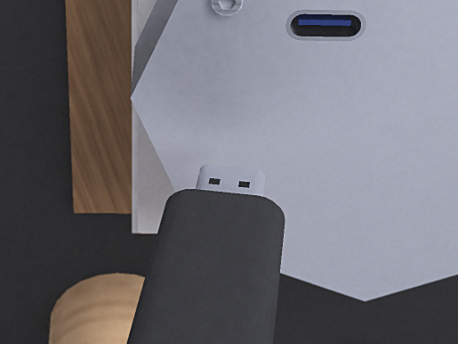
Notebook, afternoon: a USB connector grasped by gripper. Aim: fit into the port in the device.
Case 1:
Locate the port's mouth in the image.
[325, 25]

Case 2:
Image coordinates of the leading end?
[232, 173]

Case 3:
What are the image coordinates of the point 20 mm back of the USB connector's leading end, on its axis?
[209, 297]

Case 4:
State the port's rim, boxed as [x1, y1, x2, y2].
[290, 13, 361, 36]

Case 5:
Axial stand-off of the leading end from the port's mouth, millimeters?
7.7 mm

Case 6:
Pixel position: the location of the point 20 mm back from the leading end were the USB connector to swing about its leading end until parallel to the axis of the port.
[244, 290]

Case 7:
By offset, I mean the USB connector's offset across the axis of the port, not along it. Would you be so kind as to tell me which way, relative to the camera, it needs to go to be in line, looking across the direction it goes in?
Toward the camera

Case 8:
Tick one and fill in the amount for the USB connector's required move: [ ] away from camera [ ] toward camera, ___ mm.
Toward camera, 13.8 mm

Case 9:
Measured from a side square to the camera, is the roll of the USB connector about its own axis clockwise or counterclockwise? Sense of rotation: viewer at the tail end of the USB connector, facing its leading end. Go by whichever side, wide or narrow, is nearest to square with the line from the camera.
Counterclockwise

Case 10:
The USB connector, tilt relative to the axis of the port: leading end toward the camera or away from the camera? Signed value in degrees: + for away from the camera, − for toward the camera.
-1

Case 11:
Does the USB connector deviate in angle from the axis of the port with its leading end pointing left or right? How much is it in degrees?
Right, 11°

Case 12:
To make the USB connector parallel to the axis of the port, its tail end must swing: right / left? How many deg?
Right, 11°
